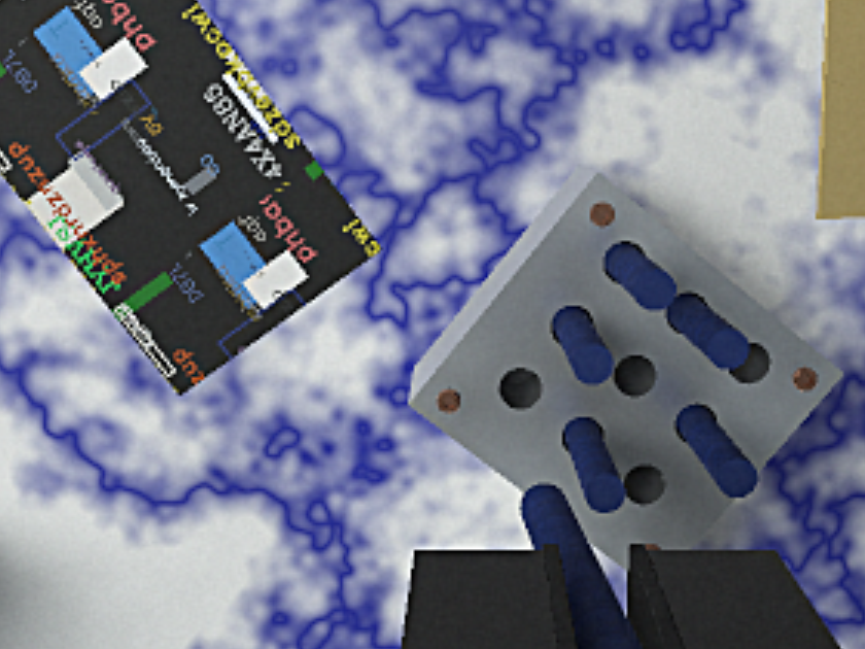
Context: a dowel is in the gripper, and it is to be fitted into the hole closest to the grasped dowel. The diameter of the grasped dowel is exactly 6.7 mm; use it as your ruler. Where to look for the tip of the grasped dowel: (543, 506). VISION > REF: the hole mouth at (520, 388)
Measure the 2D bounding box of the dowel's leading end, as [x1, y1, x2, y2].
[519, 483, 567, 529]
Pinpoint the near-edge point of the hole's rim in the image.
(516, 368)
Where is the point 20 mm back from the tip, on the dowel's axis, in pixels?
(570, 567)
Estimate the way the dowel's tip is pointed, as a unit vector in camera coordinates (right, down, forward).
[-0.09, -0.12, 0.99]
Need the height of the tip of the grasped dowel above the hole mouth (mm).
50.3 mm
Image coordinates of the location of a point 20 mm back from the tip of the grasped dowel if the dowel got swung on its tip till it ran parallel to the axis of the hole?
(558, 573)
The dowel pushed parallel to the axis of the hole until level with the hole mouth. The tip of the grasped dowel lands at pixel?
(520, 400)
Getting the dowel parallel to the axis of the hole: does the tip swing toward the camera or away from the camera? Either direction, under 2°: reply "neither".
neither
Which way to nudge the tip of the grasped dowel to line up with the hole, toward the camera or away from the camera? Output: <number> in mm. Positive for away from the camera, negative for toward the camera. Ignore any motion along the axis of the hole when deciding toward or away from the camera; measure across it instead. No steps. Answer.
-2.3
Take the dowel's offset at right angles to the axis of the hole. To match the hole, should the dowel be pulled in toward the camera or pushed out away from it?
Pulled in
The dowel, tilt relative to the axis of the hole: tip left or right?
Left
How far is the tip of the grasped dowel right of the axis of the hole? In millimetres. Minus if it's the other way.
-0.6
